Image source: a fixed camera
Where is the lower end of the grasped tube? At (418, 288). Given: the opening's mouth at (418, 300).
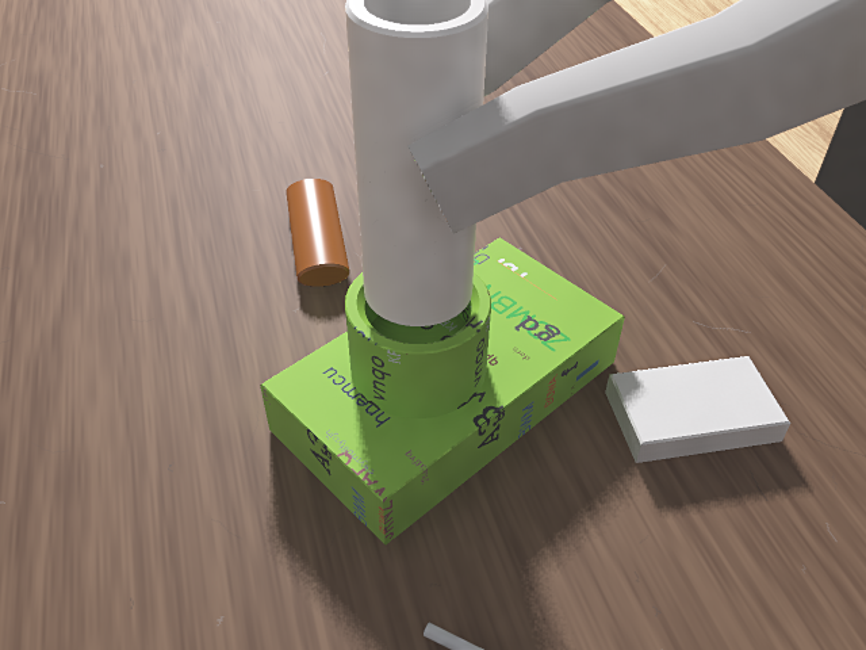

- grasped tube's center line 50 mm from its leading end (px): (417, 115)
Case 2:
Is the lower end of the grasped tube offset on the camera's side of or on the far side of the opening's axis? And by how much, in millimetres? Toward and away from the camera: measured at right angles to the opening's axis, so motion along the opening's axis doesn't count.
camera's side, 0.1 mm
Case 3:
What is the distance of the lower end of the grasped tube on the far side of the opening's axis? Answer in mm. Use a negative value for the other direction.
-0.1
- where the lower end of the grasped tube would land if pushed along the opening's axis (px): (418, 300)
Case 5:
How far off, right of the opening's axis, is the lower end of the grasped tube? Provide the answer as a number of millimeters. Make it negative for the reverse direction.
0.0
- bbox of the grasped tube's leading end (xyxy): [364, 253, 471, 326]
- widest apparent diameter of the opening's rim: 107 px
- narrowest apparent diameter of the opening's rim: 73 px
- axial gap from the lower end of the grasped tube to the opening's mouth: 4.2 mm
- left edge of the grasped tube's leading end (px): (364, 288)
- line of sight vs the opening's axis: 47 degrees
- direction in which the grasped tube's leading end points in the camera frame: [-0.01, 0.71, 0.70]
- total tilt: 0 degrees
